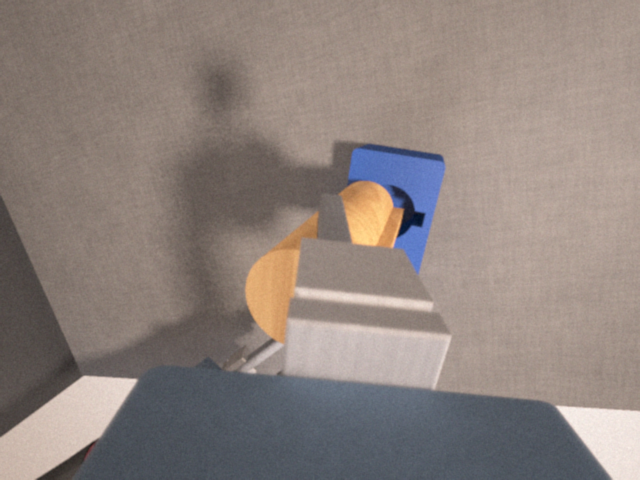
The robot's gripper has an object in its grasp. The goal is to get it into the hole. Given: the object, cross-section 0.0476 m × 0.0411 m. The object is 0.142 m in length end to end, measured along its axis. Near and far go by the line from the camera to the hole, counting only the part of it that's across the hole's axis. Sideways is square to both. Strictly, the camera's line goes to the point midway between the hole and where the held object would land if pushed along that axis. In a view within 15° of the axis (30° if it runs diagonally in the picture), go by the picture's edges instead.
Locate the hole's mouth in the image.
(385, 212)

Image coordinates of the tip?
(364, 208)

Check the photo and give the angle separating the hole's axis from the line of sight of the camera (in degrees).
16

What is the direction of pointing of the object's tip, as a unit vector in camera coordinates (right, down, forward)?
[0.29, -0.32, 0.90]

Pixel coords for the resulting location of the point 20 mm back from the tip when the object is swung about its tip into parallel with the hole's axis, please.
(359, 215)

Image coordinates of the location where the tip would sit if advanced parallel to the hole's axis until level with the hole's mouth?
(365, 208)

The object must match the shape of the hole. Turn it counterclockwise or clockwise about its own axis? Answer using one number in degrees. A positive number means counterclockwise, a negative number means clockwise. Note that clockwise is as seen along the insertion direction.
0
